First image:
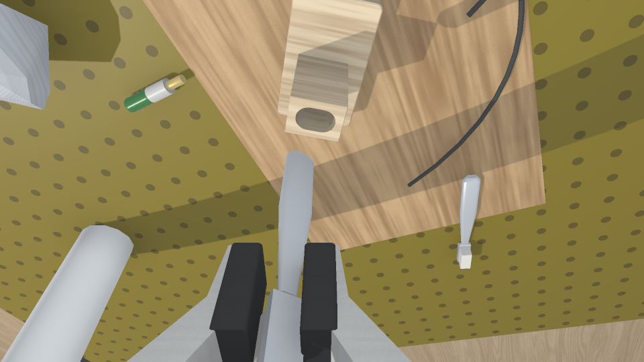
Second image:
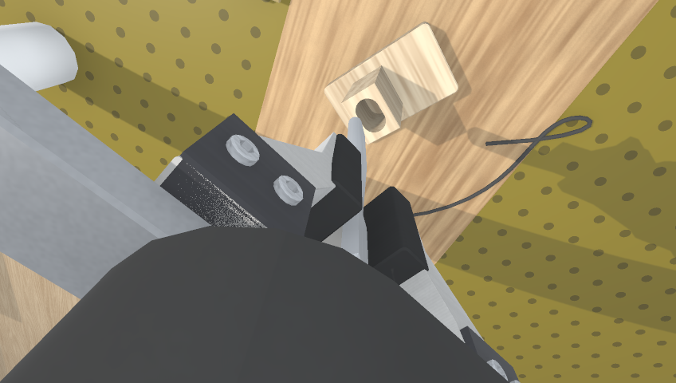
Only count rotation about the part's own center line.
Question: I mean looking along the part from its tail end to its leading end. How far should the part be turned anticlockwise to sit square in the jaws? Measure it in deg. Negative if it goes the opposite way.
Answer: 29

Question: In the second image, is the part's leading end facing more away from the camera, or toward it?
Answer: away

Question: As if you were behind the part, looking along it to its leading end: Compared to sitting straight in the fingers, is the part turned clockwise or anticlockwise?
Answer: clockwise

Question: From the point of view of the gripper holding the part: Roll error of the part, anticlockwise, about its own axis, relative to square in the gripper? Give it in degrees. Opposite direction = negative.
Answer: -29
